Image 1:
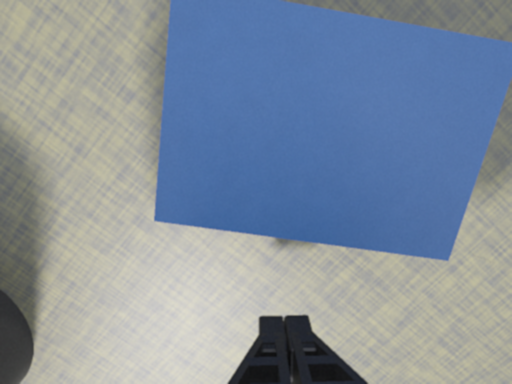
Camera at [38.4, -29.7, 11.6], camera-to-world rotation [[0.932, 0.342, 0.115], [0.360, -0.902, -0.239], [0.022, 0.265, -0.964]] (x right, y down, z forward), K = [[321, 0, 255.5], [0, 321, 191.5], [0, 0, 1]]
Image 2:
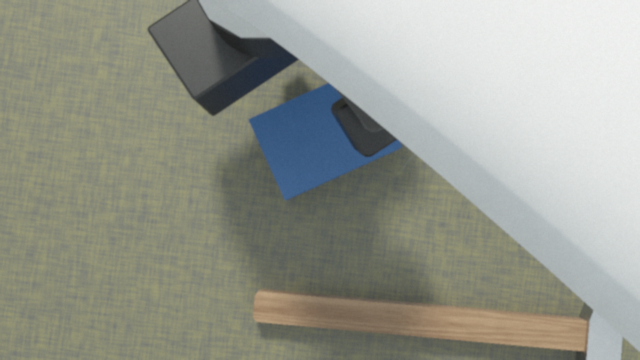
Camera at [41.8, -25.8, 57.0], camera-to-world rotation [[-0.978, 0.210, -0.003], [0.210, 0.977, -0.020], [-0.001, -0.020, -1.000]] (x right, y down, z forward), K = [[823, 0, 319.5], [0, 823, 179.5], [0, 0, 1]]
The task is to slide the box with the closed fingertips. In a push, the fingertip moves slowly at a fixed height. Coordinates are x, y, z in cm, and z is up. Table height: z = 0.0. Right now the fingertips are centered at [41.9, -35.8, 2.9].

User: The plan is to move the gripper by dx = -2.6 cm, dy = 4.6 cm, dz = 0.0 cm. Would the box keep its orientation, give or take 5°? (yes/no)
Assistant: no

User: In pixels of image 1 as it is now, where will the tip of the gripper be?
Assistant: [258, 170]

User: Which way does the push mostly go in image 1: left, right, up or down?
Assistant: up

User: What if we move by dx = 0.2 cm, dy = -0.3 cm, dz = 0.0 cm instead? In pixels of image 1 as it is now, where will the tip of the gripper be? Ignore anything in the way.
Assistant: [283, 339]

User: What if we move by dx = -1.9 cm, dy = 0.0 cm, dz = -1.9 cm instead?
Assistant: [230, 280]
